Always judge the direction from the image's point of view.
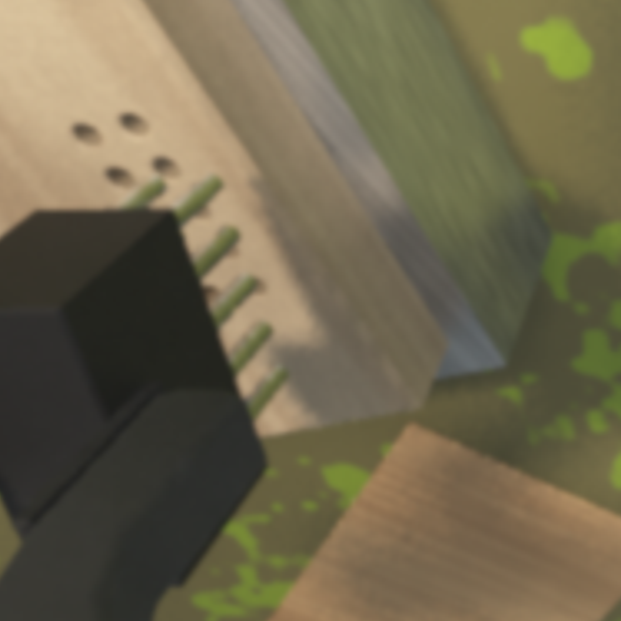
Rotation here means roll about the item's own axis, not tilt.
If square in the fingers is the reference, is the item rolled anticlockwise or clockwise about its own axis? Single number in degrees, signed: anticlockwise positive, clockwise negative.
0
